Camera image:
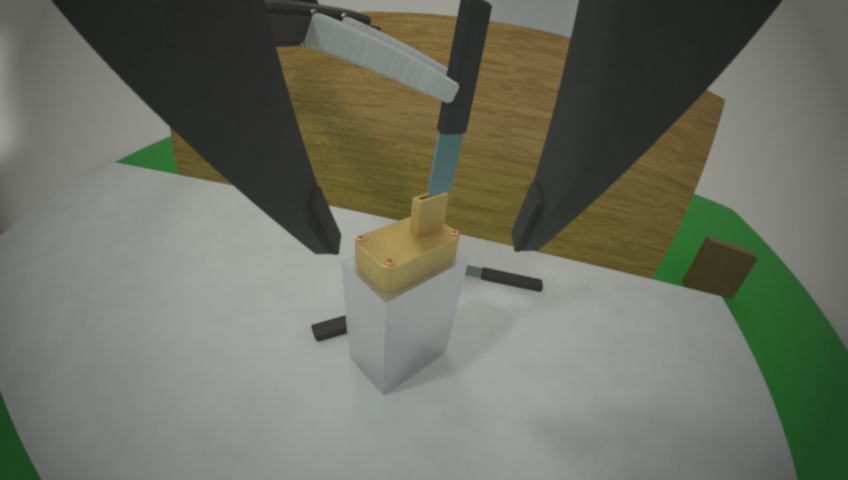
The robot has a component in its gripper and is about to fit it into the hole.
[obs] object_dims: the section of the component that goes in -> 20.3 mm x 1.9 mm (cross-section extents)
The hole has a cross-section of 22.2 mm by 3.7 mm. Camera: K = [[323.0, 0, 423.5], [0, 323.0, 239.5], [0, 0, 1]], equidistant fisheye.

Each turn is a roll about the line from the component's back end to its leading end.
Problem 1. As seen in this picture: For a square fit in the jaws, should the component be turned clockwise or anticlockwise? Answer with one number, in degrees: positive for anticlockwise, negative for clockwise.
27
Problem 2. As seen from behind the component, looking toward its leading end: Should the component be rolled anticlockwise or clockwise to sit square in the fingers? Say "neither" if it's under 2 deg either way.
anticlockwise
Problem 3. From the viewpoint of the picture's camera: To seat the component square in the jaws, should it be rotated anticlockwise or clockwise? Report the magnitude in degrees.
anticlockwise, 27 deg
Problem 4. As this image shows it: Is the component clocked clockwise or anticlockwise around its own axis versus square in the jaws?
clockwise
